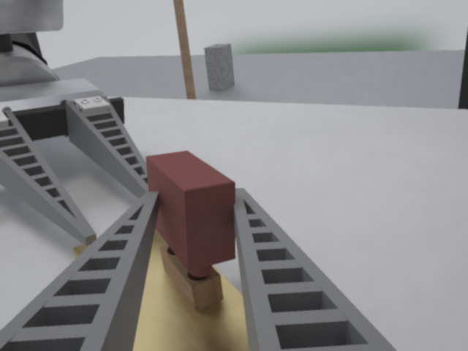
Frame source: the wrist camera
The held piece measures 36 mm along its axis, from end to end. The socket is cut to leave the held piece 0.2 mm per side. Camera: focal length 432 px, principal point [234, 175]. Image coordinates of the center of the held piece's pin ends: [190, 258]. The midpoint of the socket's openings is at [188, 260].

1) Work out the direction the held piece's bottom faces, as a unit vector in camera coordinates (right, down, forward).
[0.01, 0.94, 0.33]
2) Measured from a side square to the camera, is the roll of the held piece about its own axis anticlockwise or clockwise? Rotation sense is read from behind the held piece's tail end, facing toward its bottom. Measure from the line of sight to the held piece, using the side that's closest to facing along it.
anticlockwise
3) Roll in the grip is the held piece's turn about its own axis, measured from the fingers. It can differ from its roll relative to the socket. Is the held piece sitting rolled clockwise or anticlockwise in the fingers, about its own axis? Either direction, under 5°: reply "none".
anticlockwise
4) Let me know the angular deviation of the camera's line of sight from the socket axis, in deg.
56°
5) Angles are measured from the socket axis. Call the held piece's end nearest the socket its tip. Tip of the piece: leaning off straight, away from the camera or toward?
Toward
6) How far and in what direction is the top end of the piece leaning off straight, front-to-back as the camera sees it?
4° away from the camera
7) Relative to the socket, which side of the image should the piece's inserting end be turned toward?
Right
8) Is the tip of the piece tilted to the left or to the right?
The tip is tilted to the left.
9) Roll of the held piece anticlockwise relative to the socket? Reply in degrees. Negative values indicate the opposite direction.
-3
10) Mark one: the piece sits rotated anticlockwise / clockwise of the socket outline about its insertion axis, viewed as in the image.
clockwise
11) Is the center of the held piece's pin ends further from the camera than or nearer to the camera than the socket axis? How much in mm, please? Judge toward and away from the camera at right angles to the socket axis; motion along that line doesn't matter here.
nearer, 3 mm
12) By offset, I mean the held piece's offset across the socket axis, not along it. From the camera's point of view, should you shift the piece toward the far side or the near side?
The far side
